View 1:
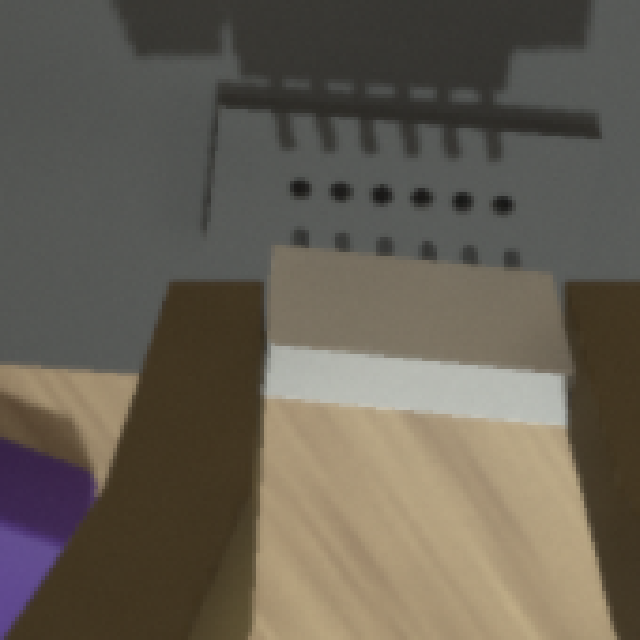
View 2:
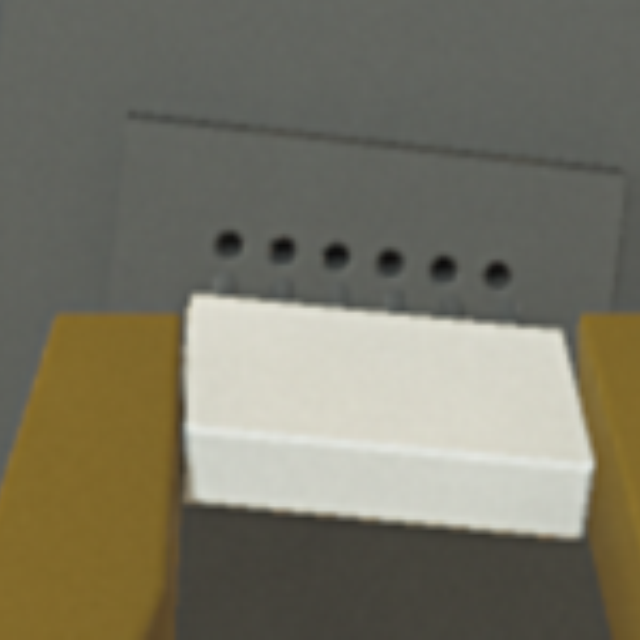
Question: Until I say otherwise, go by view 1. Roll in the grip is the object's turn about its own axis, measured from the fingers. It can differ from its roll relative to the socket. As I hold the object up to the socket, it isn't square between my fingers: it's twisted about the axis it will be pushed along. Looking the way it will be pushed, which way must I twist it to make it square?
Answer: Counterclockwise
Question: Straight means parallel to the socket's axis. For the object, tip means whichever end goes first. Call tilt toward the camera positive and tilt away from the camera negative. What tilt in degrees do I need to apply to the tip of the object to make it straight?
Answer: +11°
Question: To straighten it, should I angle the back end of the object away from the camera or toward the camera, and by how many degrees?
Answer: Away from the camera, 11 degrees
